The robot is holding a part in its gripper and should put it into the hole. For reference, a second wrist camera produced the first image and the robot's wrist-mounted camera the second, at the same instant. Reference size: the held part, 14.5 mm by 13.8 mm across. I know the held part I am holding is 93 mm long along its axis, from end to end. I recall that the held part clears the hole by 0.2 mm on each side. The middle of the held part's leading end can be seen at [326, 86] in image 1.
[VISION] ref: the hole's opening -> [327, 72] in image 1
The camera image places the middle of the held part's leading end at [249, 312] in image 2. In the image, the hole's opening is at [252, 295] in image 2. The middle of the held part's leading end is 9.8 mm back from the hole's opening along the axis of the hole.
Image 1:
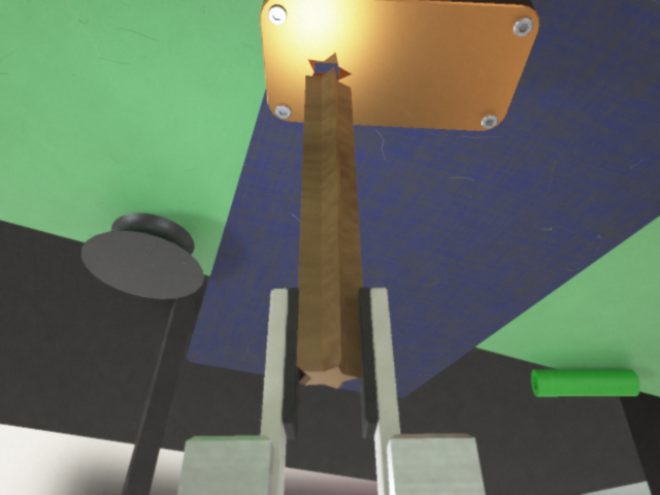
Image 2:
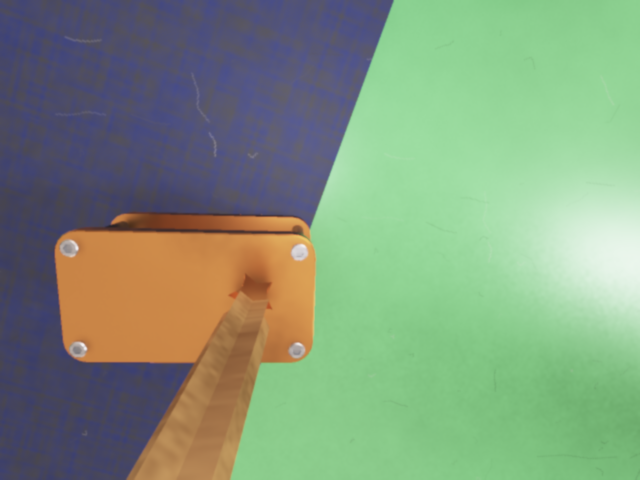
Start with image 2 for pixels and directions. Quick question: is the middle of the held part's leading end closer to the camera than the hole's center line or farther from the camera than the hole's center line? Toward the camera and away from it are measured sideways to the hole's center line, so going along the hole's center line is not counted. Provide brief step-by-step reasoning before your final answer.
Image 2: tip at [249, 312], hole at [252, 295]
Image 1: tip at [326, 86], hole at [327, 72]
Let g be the gap along the axis, d the offset away from image 2's camera, and s the offset to the right in image 2
s ≈ 0.5 mm
In image 2 it looks 5.1 mm out along the axis: 0.35 g + 0.94 d = 5.1
In image 1 it looks 3.8 mm out along the axis: 0.55 g - 0.82 d - 0.18 s = 3.8
Solving: g = 9.7 mm, d = 1.8 mm
Answer: farther
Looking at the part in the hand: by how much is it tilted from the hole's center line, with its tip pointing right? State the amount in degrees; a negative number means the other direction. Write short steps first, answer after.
Tip at [249, 312]
50 mm back along its center line: [205, 417]
If it were straight, that would be at [219, 418]
The difference has a component of 14.1 px left
At about 5.61 px/mm, that's 14.1 / 5.61 = 2.5 mm
Its tail end leans asin(2.5 / 50) = 3° that way, so its tip points right
Answer: 3
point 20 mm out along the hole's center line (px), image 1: [324, 111]
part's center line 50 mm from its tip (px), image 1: [327, 208]
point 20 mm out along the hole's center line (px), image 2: [245, 319]
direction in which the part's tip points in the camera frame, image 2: [0.00, -0.19, 0.98]
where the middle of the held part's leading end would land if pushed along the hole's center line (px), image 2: [252, 301]
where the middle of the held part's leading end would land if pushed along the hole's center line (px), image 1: [327, 67]
